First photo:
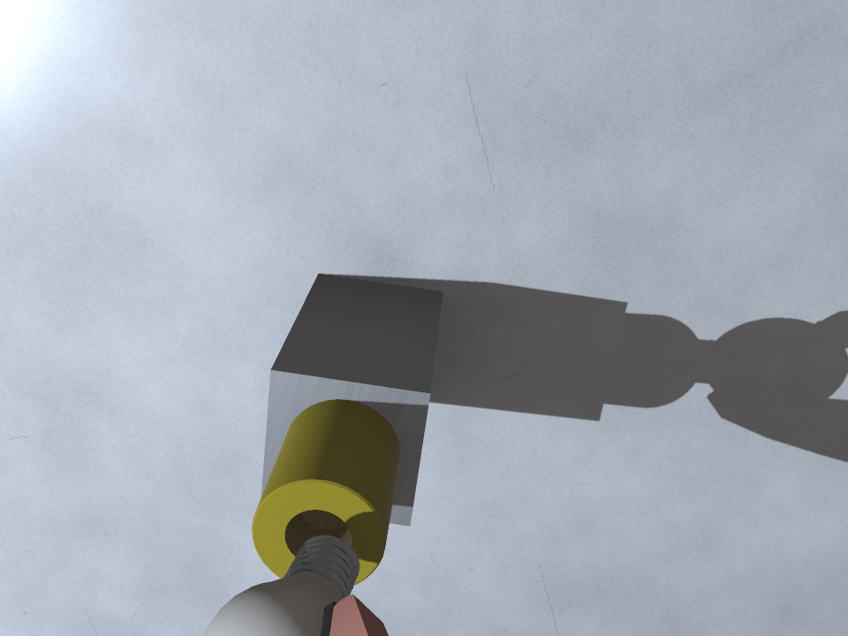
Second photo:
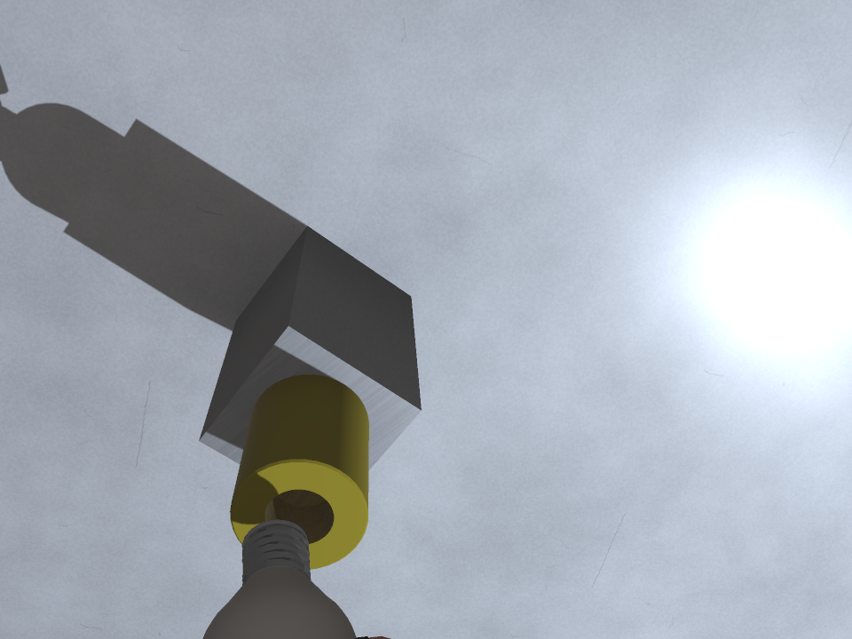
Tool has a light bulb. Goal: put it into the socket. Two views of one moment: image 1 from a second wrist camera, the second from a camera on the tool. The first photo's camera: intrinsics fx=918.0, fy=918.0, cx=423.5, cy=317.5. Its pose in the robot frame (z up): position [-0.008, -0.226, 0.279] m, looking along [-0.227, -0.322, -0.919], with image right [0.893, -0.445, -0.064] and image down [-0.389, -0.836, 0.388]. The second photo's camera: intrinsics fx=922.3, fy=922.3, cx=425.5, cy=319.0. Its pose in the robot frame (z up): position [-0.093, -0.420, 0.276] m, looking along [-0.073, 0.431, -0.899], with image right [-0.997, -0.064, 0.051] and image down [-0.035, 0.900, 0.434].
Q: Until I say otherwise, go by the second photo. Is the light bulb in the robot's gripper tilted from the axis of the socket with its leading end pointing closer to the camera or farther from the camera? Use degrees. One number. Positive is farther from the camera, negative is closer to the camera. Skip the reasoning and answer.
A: -4

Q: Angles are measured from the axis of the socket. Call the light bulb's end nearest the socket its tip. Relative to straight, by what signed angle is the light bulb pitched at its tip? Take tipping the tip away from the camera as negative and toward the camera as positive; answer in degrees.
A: +4°

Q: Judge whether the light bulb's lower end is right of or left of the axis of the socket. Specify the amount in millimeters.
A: Left, 3.7 mm

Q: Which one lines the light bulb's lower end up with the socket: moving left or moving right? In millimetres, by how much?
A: Right, 3.7 mm

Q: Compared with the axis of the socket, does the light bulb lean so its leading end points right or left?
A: Left

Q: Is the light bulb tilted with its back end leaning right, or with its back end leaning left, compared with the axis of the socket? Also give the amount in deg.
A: Right, 7 degrees
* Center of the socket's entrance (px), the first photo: (318,538)
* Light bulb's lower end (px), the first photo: (329,560)
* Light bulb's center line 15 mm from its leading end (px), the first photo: (303,614)
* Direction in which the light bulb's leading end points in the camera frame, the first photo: [0.20, -0.36, 0.91]
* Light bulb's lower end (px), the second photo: (275,542)
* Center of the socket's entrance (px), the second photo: (299,517)
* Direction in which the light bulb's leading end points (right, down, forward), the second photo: [-0.16, -0.51, 0.85]
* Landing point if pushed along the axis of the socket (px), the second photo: (279,514)
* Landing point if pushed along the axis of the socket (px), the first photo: (336,534)

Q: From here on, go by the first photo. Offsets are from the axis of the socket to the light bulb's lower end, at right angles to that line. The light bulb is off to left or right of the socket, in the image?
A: Right

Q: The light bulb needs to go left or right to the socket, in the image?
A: Left
